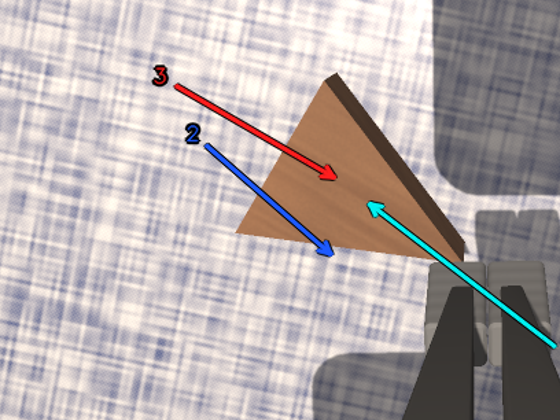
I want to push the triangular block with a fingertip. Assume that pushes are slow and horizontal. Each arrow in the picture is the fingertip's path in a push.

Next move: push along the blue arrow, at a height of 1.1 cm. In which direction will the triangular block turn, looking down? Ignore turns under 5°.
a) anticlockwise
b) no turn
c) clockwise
a
